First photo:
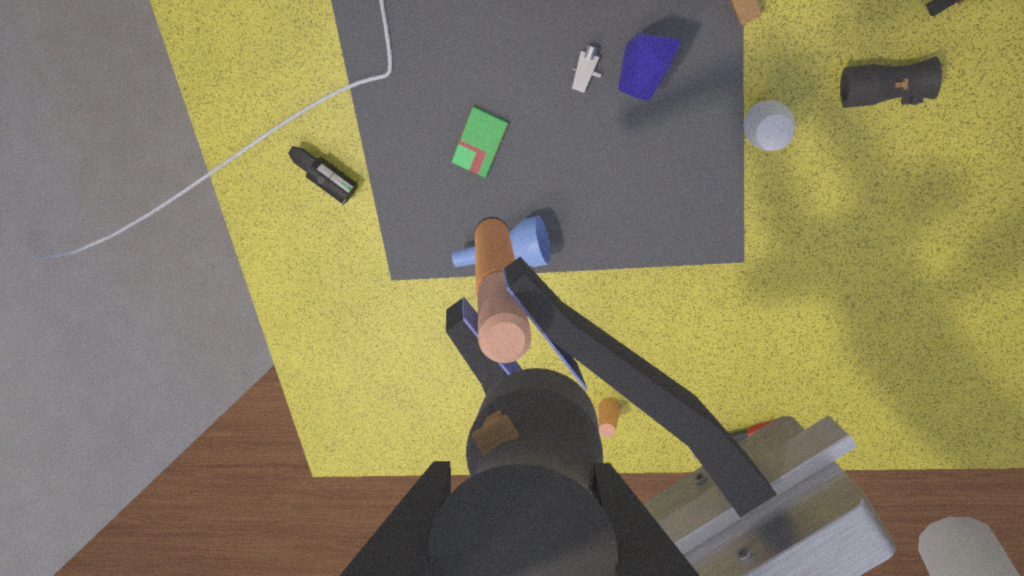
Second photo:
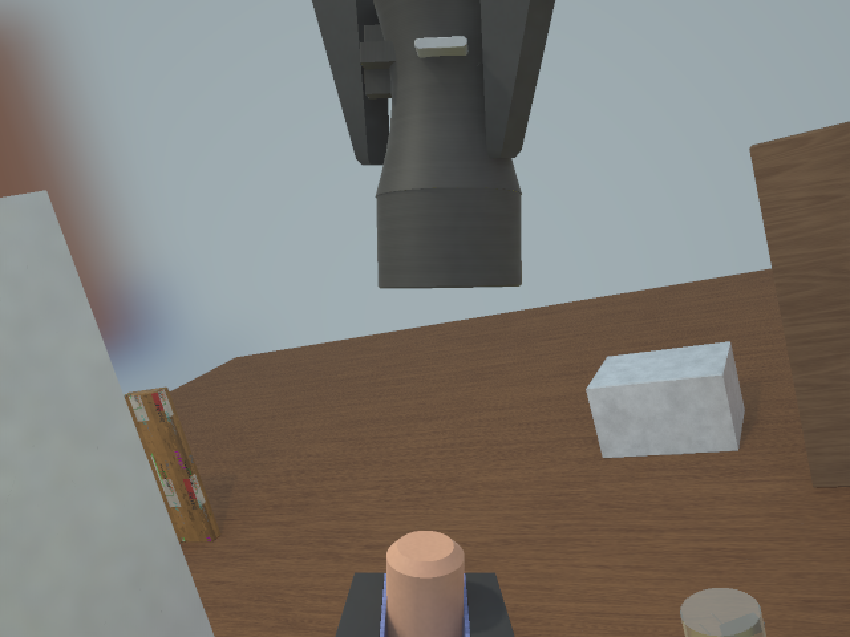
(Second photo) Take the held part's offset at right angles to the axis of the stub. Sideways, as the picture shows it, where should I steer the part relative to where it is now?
Further left
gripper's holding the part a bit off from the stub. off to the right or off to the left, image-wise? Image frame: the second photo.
to the right
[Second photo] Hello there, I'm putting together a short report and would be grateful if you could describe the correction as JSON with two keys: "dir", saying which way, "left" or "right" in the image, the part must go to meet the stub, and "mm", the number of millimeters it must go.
{"dir": "left", "mm": 3.9}
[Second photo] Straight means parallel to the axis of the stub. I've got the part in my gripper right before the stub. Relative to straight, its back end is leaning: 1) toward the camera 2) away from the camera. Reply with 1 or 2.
2
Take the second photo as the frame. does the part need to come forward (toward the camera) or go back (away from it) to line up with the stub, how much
back, 1.7 mm
